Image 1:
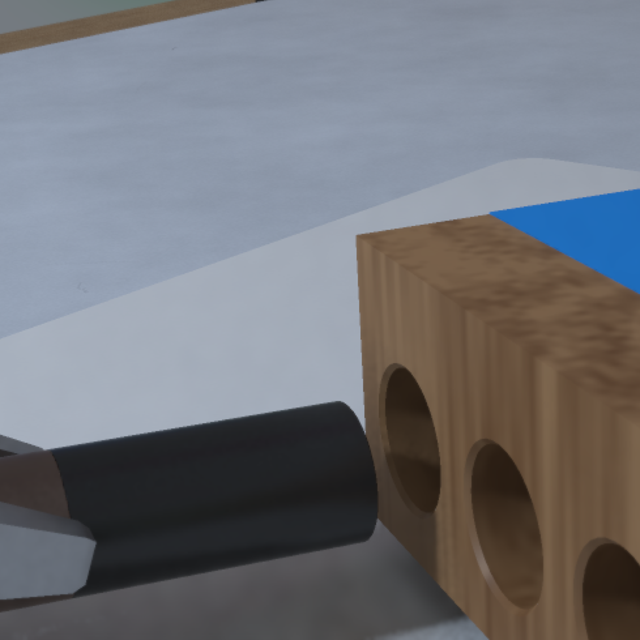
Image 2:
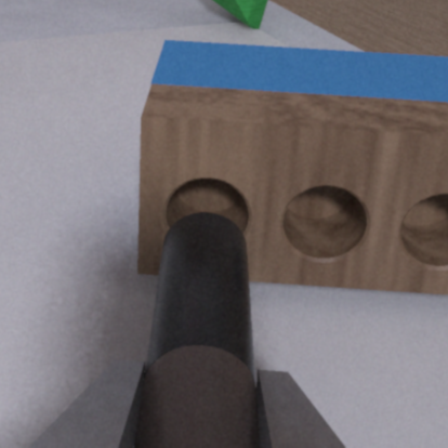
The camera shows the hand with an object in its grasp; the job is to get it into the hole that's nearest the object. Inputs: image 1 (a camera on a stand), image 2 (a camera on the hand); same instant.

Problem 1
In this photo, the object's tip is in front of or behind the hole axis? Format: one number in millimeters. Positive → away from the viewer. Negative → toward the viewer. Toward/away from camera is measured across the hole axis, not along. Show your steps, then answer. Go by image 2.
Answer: Image 2: leading end at (204, 248), hole at (207, 216)
Image 1: leading end at (352, 470), hole at (408, 440)
Let g be the gap along the axis, d the offset away from image 2's camera, and s the offset to the right in image 2
s ≈ 0.0 mm
In image 2 it looks 6.6 mm out along the axis: 0.55 g + 0.84 d = 6.6
In image 1 it looks 7.8 mm out along the axis: 0.94 g + 0.15 d - 0.31 s = 7.8
Solving: g = 7.9 mm, d = 2.7 mm
Answer: 2.7
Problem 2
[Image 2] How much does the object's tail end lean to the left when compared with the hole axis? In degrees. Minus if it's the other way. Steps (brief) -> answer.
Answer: Leading end at (204, 248)
30 mm back along its center line: (200, 351)
If it were straight, that would be at (197, 354)
The difference has a component of 3.0 px to the right
At about 5.78 px/mm, that's 3.0 / 5.78 = 0.5 mm
Its tail end leans asin(0.5 / 30) = 1° that way, so its leading end points to the left
Answer: -1
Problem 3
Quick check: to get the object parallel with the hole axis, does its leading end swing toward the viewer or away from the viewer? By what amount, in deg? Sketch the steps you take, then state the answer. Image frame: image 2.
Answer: Leading end at (204, 248)
30 mm back along its center line: (200, 351)
If it were straight, that would be at (197, 354)
The difference has a component of 3.1 px toward the viewer
At about 4.65 px/mm, that's 3.1 / 4.65 = 0.7 mm
Its tail end leans asin(0.7 / 30) = 1° that way, so its leading end points away from the viewer
Answer: 1° toward
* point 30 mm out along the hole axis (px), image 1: (185, 483)
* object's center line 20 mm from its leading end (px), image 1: (204, 497)
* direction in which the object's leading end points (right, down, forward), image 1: [0.96, -0.13, 0.26]
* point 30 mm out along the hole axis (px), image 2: (200, 309)
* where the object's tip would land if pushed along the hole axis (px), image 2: (206, 227)
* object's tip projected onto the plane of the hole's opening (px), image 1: (409, 459)
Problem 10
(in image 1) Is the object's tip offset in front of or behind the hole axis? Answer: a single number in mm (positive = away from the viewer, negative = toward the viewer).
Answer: 1.2
